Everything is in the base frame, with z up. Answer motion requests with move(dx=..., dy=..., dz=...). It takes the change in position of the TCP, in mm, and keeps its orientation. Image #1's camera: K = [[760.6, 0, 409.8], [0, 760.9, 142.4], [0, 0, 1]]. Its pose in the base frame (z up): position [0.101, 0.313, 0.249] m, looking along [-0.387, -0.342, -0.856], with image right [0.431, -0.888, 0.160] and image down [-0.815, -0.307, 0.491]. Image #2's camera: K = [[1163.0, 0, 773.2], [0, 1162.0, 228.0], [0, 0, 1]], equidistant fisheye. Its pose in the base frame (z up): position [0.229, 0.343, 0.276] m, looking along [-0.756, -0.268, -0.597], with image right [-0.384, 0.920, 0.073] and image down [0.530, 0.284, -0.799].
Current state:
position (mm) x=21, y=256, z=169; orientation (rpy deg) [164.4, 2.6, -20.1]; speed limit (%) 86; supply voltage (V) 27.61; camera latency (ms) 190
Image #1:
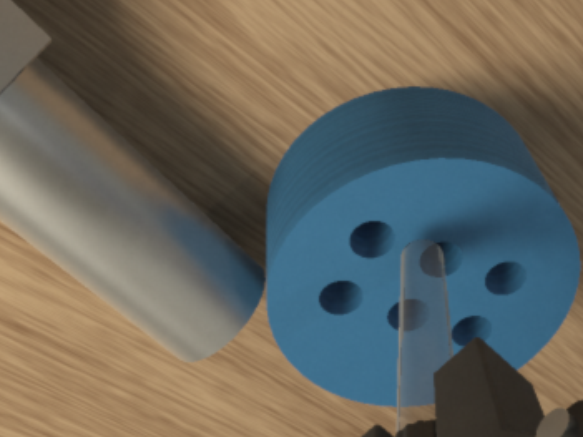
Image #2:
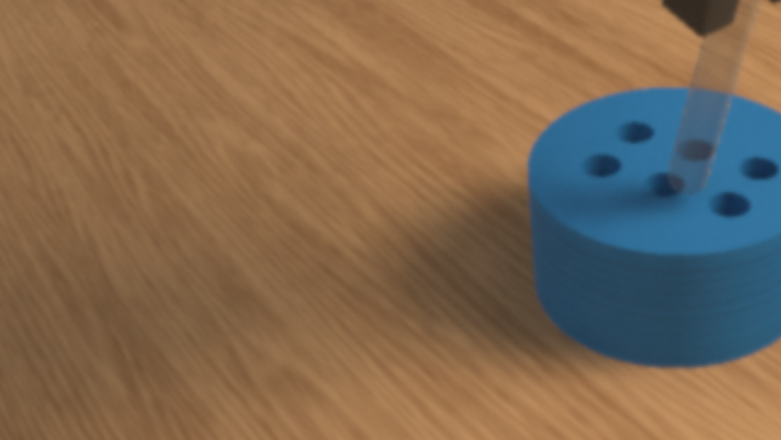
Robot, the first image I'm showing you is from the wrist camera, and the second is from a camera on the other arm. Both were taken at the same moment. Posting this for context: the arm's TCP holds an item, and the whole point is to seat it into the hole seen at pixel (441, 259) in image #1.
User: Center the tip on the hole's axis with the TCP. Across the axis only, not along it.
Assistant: move(dx=-3, dy=-8, dz=0)
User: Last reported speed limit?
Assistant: 86%
